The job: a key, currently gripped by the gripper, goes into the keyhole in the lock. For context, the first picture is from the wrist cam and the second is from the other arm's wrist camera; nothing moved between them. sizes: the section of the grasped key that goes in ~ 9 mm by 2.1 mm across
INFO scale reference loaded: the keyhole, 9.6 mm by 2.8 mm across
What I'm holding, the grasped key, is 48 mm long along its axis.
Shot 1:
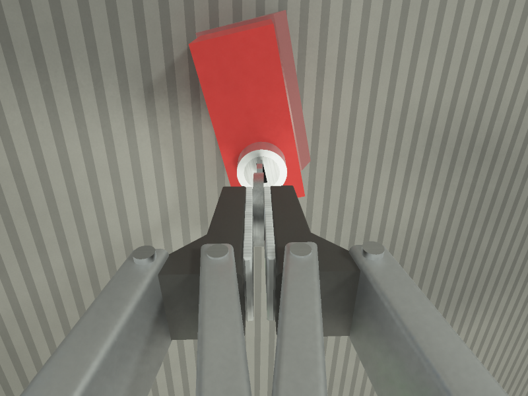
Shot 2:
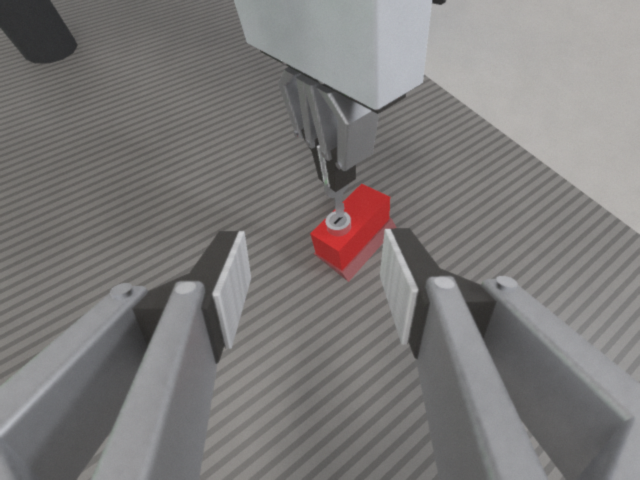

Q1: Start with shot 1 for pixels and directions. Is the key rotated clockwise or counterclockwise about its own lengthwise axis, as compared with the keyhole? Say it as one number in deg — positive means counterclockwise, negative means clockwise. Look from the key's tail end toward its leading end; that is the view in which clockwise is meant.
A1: -12
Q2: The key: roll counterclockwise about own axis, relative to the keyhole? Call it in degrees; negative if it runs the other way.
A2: -12
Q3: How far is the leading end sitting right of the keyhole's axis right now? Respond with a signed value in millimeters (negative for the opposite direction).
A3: -0.7
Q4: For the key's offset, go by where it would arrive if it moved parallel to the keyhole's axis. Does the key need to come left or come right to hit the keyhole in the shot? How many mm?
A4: Right, 0.7 mm
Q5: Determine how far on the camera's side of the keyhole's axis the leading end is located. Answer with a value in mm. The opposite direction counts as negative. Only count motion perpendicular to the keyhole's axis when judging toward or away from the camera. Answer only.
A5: 4.6
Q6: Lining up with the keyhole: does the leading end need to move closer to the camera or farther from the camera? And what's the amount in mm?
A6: 4.6 mm farther
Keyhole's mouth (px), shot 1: (261, 173)
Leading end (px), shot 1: (259, 164)
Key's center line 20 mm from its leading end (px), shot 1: (259, 186)
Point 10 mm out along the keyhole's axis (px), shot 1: (262, 184)
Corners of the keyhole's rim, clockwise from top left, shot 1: (256, 163), (262, 162), (267, 182), (261, 183)
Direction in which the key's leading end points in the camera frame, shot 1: [0.00, -0.48, 0.88]
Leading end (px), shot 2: (341, 215)
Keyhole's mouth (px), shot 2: (337, 220)
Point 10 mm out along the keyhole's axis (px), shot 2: (336, 212)
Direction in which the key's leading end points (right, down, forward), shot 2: [0.14, 0.62, 0.78]
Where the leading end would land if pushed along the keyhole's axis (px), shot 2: (341, 216)
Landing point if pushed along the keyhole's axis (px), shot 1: (259, 163)
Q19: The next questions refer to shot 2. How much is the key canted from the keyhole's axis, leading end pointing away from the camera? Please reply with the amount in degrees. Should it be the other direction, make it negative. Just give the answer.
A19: -1
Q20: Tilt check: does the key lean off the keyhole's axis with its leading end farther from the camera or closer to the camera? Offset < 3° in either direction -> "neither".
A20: neither
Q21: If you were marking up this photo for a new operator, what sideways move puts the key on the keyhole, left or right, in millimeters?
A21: Left, 3.5 mm
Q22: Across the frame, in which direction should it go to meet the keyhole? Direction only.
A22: left
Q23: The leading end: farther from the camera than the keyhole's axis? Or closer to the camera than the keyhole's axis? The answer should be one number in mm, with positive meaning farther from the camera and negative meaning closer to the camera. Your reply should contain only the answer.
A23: 3.1
